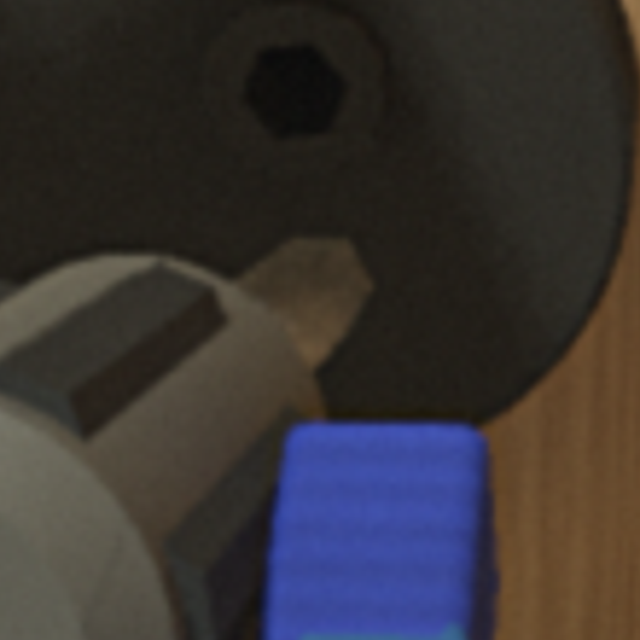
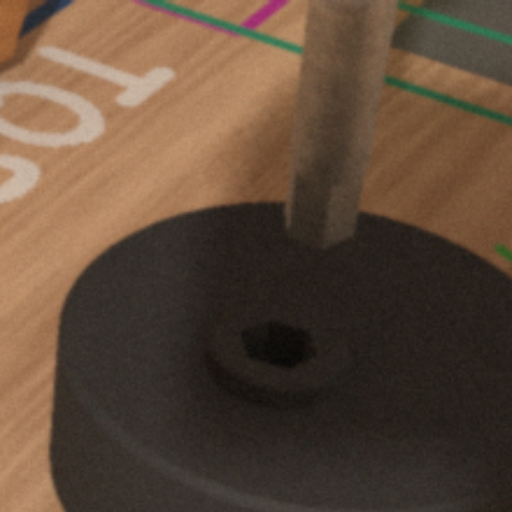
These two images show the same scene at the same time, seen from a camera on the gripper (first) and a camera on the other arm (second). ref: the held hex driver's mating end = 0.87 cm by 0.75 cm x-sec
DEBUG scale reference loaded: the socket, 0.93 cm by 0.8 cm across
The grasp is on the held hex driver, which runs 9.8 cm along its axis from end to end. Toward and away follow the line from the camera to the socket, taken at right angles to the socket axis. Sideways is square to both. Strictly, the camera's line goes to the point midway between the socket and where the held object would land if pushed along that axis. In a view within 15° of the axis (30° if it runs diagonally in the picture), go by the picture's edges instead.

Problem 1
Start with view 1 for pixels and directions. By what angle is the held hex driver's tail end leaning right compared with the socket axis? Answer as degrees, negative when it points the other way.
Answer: -7
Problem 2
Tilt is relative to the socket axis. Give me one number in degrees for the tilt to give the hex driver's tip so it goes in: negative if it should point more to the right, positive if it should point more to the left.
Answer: +7°
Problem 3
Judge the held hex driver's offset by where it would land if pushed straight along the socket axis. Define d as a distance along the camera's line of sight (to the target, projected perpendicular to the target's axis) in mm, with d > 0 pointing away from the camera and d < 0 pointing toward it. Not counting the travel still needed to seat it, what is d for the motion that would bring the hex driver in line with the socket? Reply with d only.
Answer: -11.6
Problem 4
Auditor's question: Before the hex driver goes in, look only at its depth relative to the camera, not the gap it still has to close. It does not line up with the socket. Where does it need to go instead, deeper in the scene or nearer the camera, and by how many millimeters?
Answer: Nearer the camera, 11.6 mm
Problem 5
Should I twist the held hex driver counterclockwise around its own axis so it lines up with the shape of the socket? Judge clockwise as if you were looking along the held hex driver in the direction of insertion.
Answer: yes
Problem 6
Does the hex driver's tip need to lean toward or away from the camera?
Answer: It needs to lean toward the camera.
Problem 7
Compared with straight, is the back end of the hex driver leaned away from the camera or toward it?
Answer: Toward the camera
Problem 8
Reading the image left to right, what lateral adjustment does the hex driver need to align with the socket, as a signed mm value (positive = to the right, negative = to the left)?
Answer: -8.8 mm
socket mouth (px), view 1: (294, 91)
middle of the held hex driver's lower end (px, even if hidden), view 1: (322, 281)
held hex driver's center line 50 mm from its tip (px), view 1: (172, 417)
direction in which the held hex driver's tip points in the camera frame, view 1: [0.10, -0.13, 0.99]
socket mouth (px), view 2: (278, 344)
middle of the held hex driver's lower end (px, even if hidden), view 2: (318, 225)
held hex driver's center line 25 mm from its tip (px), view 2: (346, 44)
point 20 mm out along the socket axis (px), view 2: (309, 186)
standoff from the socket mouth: 6.8 mm
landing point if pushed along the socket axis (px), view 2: (308, 275)
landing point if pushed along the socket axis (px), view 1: (334, 251)
